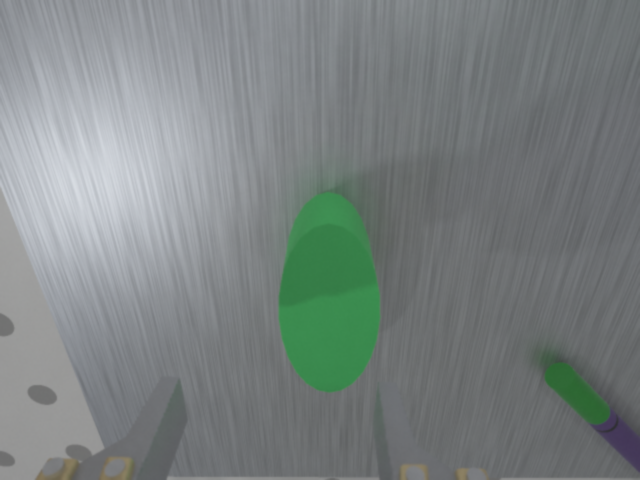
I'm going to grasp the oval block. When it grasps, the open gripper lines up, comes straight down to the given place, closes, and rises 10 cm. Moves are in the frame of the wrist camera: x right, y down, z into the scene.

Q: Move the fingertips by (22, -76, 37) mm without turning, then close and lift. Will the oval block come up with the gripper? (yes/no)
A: no

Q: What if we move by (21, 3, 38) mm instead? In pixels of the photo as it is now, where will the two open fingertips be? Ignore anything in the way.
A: (264, 371) and (412, 375)

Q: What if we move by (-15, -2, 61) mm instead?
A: (195, 345) and (325, 348)

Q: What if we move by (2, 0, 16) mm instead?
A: (203, 382) and (374, 386)

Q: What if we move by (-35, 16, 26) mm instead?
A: (117, 414) and (276, 418)

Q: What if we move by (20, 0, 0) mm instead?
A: (244, 399) and (434, 404)

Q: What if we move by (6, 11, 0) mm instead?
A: (201, 433) and (392, 437)

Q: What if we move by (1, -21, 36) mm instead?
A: (216, 314) and (366, 318)
